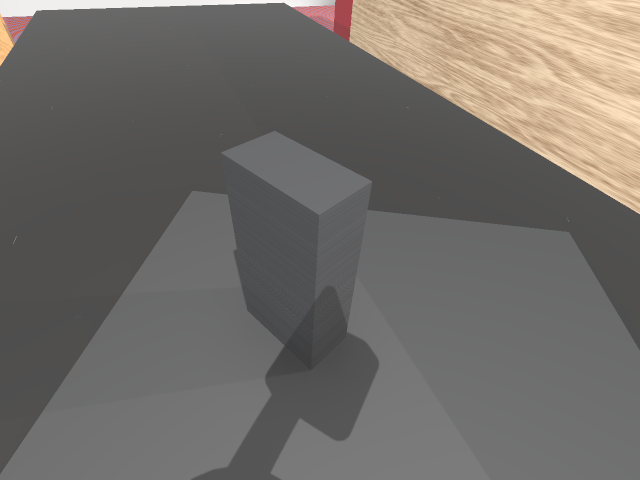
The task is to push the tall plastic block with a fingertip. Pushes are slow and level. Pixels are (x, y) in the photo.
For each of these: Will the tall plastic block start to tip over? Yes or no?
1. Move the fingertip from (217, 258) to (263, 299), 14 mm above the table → No
